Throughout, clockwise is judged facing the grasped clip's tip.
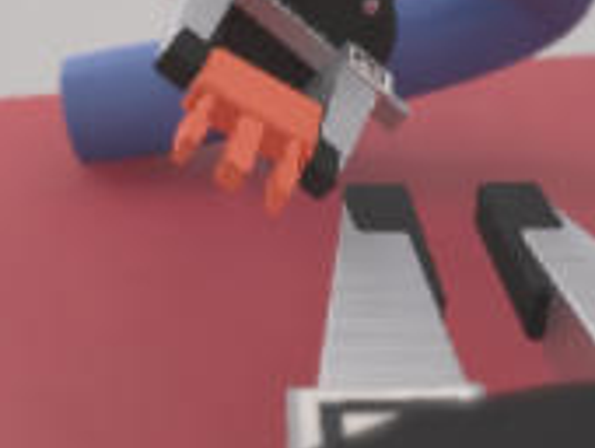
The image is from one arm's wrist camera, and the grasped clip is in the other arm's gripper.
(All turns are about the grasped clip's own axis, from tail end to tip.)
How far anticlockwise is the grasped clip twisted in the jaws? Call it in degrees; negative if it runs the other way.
10.4

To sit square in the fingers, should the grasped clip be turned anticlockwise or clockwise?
clockwise
